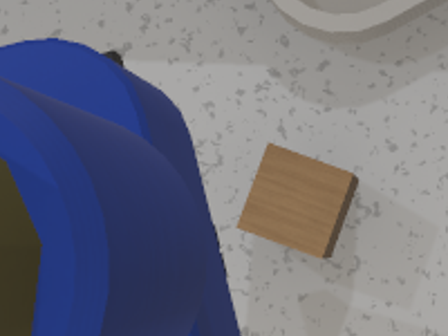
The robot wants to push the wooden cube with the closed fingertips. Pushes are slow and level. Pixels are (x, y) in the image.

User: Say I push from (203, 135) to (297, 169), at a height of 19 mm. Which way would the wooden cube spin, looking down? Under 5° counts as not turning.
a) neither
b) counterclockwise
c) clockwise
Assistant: c
